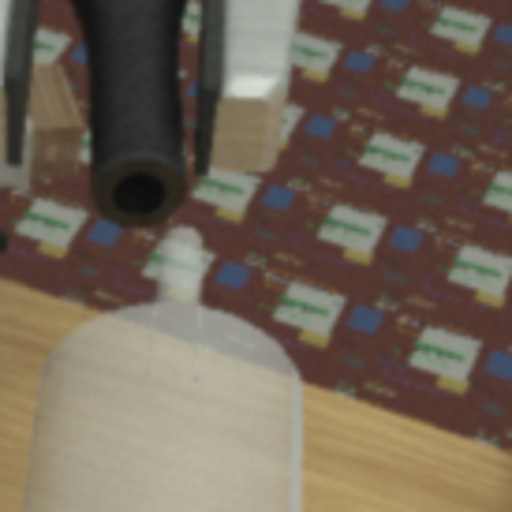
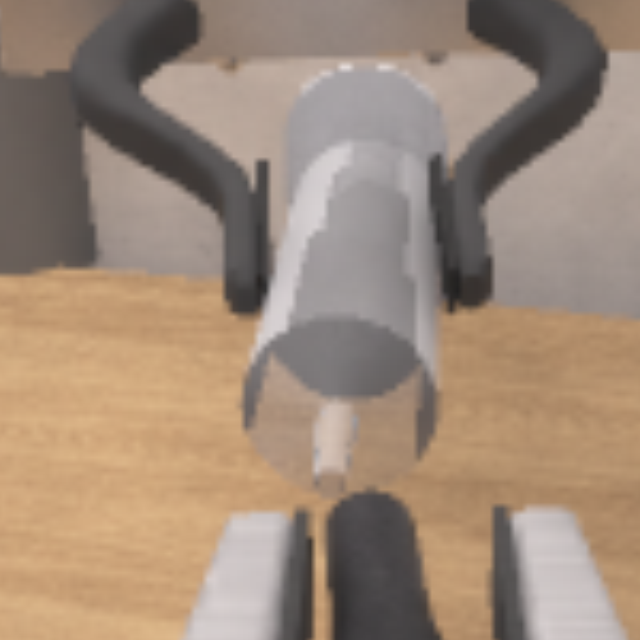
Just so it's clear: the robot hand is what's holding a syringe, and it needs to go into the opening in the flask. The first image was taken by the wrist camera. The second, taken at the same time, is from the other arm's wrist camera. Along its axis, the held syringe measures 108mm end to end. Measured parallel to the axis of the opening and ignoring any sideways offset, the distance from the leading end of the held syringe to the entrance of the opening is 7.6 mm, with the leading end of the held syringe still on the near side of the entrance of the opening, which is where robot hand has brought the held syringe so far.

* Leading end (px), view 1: (182, 242)
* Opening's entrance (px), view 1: (139, 194)
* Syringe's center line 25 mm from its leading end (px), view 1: (165, 458)
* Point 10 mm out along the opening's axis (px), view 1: (142, 273)
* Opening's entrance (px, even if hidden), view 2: (369, 530)
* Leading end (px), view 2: (329, 485)
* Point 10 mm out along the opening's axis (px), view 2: (362, 485)
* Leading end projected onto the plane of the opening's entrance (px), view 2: (332, 519)
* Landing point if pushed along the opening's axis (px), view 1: (178, 182)
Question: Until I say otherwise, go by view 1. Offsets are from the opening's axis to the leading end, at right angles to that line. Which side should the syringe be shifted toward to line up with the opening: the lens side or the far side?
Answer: the far side
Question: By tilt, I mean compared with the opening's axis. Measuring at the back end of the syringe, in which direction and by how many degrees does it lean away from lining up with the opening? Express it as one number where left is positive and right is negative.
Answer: +6°
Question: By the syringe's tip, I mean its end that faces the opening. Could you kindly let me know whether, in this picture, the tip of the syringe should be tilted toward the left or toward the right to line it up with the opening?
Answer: The tip should be tilted toward the left.
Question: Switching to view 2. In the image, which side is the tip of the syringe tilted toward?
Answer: Left
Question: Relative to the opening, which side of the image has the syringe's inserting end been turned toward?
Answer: Left
